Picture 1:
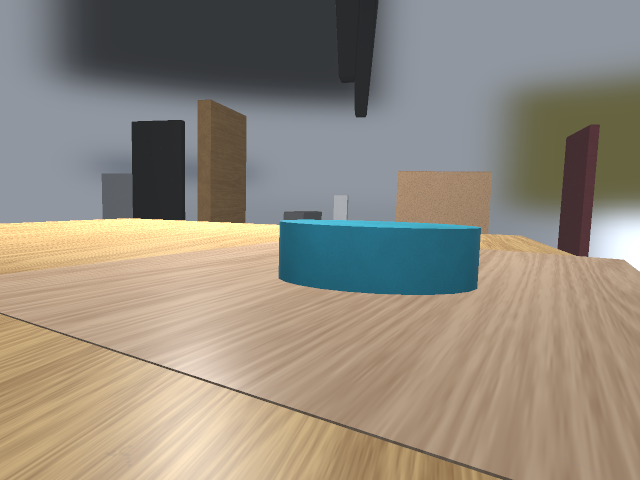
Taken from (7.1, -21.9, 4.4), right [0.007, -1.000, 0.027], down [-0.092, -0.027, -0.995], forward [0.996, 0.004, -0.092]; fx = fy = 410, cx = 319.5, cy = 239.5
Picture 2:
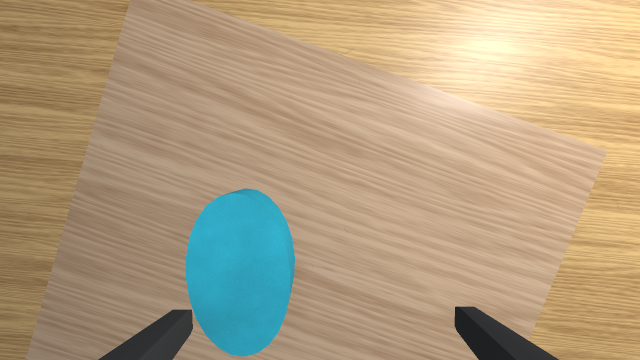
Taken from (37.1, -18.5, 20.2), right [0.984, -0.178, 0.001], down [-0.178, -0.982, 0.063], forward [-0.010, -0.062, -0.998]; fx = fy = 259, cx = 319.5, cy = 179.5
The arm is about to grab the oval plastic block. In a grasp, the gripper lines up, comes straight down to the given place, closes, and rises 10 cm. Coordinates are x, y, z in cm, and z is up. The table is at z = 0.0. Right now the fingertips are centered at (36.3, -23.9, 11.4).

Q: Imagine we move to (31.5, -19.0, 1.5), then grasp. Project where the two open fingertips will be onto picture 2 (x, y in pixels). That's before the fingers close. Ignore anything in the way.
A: (179, 184) and (307, 183)

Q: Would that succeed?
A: No
